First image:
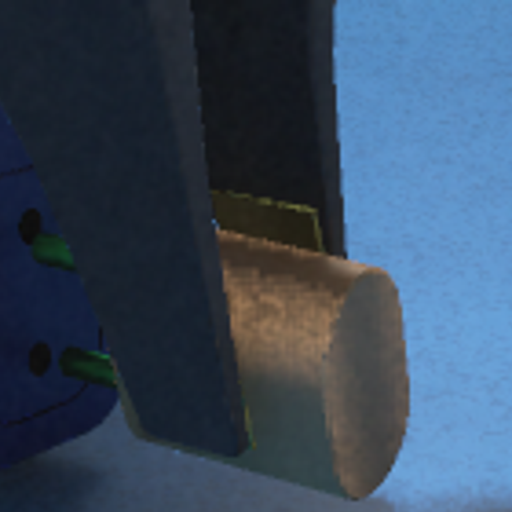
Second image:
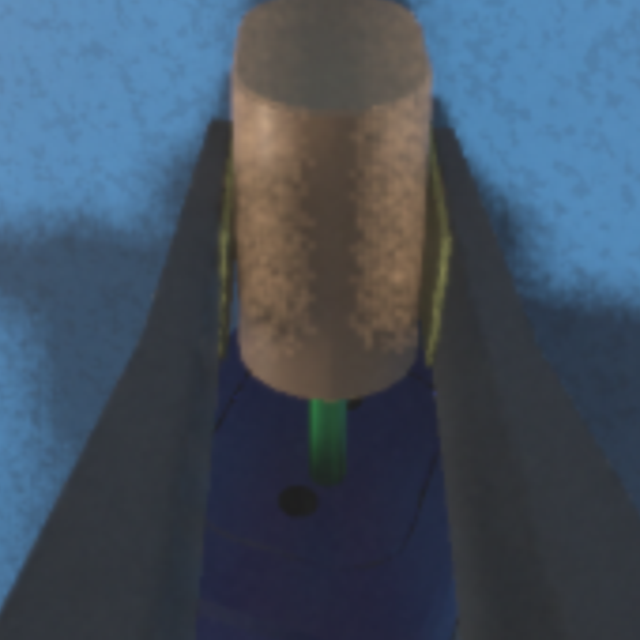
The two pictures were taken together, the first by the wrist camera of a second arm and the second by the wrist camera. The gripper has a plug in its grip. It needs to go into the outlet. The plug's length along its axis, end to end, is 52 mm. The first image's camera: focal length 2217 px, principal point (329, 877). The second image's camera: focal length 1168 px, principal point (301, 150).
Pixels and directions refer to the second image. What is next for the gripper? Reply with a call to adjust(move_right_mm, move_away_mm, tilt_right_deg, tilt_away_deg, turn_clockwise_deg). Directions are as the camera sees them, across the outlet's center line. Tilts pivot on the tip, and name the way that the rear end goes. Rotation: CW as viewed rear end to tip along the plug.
adjust(-0.3, -1.1, 2, -5, 19)
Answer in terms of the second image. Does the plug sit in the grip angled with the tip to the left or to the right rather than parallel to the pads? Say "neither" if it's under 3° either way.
neither
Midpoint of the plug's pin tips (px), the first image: (52, 304)
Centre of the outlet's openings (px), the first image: (35, 293)
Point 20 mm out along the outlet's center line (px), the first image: (145, 316)
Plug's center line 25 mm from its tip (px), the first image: (198, 343)
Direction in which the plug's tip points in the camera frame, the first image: [-0.86, -0.32, 0.41]
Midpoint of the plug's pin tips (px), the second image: (326, 423)
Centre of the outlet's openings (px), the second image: (322, 446)
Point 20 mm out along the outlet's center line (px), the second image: (330, 327)
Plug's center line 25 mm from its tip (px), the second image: (328, 258)
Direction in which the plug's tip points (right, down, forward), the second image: [0.00, 0.88, 0.47]
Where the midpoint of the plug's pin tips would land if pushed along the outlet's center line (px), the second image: (325, 440)
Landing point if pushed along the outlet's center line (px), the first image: (36, 301)
